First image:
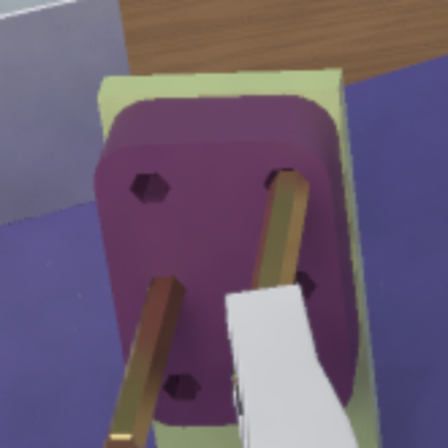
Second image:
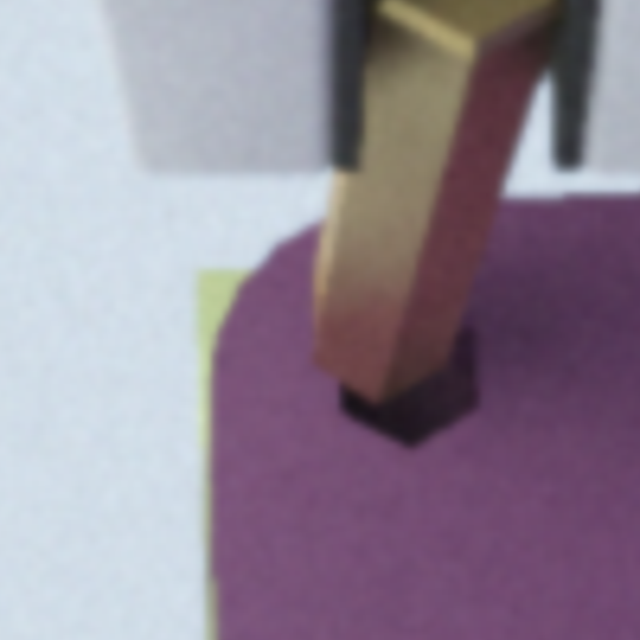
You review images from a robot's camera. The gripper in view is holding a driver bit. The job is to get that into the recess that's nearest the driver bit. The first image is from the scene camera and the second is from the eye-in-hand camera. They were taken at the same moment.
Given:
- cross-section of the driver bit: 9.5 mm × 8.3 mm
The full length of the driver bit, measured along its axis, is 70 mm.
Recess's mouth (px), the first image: (283, 183)
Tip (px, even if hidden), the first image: (290, 183)
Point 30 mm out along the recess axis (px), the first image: (268, 258)
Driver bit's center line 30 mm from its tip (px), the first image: (275, 264)
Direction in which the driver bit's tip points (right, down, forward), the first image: [-0.03, -0.52, 0.85]
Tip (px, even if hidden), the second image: (377, 331)
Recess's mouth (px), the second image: (408, 372)
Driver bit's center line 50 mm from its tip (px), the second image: (437, 91)
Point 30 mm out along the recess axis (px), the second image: (419, 253)
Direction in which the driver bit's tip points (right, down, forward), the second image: [-0.05, 0.30, 0.95]
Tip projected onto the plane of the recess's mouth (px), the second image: (376, 341)
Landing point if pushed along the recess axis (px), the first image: (291, 177)
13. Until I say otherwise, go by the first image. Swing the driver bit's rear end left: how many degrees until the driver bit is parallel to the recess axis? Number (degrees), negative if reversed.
1
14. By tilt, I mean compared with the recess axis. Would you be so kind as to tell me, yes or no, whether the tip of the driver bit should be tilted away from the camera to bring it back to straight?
Yes
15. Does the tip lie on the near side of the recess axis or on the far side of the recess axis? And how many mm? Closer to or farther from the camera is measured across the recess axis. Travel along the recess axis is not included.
Near side, 2.4 mm
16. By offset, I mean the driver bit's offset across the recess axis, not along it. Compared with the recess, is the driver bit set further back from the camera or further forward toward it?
Further forward
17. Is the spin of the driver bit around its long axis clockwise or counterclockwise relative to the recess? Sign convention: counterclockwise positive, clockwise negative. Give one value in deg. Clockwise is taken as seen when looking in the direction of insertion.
-2
